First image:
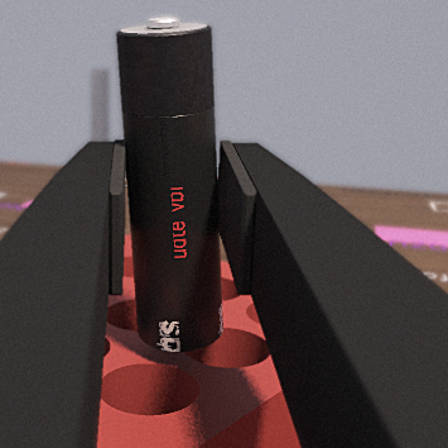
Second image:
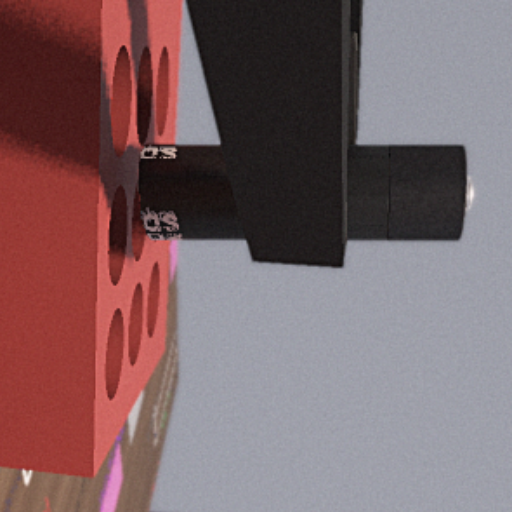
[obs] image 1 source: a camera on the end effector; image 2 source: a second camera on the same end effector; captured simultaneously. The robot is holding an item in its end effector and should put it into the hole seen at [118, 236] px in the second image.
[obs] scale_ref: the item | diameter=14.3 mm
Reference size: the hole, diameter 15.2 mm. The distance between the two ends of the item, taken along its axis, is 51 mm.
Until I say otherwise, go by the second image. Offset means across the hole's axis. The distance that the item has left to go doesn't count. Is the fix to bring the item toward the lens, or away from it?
Toward the lens, 3.6 mm.

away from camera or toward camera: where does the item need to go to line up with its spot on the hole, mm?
toward camera, 3.6 mm

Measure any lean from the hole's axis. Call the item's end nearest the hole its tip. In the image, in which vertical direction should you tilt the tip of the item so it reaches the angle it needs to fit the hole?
Up

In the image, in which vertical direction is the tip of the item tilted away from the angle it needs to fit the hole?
Down

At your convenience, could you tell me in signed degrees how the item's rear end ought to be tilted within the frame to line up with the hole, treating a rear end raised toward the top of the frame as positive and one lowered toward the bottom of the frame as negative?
-7.2°

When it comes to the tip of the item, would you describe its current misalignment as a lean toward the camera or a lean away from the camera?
Away

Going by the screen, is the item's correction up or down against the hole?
The correction is down on the screen.

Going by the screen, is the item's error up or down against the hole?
The error is up on the screen.
